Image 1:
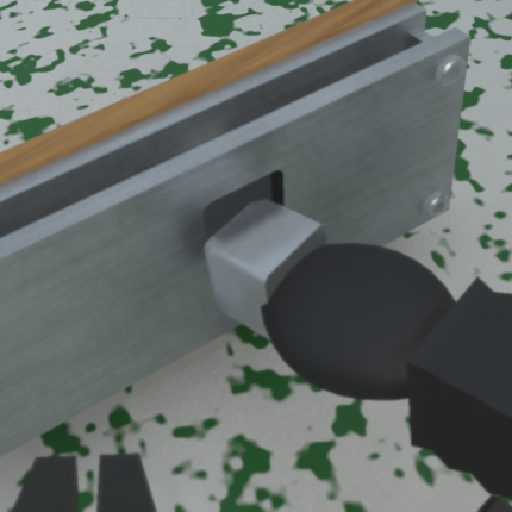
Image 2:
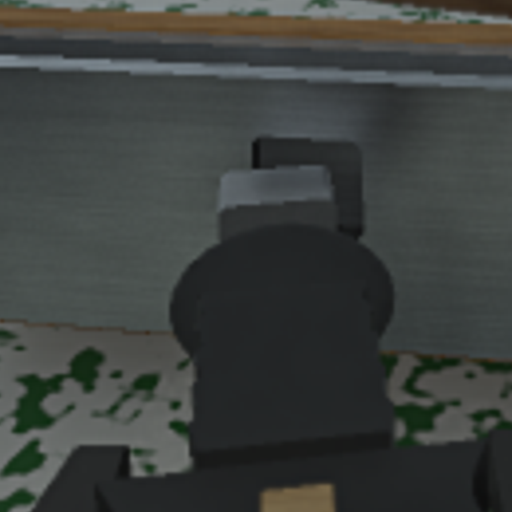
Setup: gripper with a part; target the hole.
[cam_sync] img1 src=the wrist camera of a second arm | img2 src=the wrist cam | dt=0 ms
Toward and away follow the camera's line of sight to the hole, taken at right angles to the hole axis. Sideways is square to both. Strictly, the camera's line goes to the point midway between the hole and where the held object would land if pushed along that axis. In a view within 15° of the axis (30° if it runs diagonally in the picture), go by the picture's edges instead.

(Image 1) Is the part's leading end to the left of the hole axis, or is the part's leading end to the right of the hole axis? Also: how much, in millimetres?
left, 5.4 mm
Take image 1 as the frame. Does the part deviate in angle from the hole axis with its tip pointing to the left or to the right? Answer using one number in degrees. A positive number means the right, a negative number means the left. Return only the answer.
-17
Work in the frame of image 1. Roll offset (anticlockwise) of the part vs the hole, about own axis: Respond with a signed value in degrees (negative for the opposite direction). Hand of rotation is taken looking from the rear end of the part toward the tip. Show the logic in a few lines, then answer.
Across its tip, its midline runs from [209, 273] to [259, 227]
Matched to the hole, that would run from [209, 272] to [259, 228]
So it's rolled about 1° anticlockwise
Answer: 1
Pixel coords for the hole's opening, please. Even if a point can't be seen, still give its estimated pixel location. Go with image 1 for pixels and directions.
[245, 220]
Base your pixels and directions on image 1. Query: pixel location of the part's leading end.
[234, 250]
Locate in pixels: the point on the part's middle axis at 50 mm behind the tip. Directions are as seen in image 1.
[480, 380]
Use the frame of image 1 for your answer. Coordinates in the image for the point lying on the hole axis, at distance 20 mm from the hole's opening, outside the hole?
[309, 287]
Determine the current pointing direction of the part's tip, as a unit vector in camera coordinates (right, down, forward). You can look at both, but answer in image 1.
[-0.69, -0.27, 0.67]
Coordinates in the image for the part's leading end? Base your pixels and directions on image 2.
[277, 212]
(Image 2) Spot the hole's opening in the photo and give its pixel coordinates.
[308, 188]
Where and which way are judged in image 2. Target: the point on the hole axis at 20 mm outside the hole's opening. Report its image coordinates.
[277, 258]
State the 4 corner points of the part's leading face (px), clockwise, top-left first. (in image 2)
[228, 173], [320, 166], [324, 250], [234, 258]
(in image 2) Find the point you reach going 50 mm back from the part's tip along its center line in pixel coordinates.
[289, 390]
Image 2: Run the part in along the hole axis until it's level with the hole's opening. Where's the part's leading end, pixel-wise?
[281, 203]
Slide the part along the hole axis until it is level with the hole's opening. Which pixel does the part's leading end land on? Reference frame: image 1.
[226, 241]
